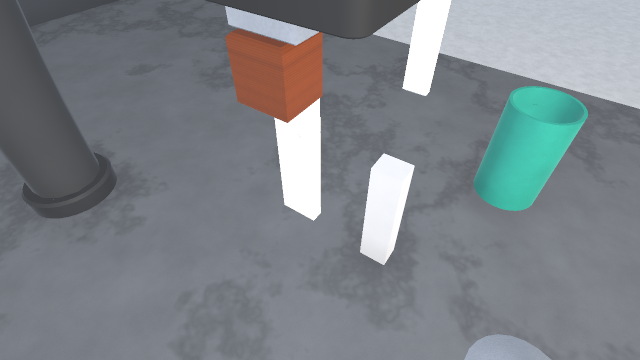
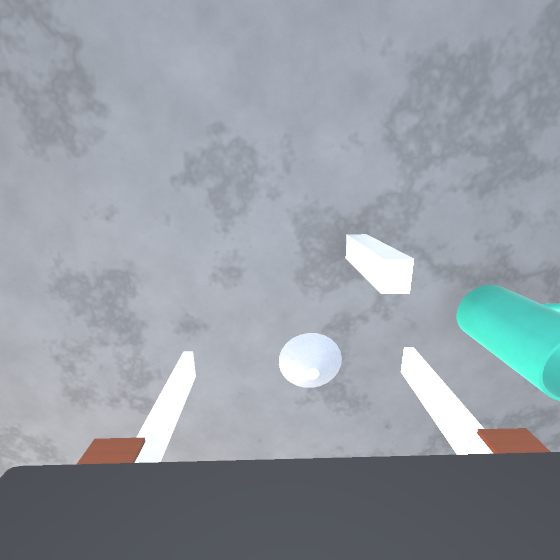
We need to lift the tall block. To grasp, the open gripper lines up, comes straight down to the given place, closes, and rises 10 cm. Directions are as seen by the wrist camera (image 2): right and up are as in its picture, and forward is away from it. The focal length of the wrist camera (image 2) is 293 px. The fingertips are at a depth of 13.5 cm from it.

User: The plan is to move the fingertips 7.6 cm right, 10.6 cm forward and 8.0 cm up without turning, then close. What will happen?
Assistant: The fingers miss it, and close on air.
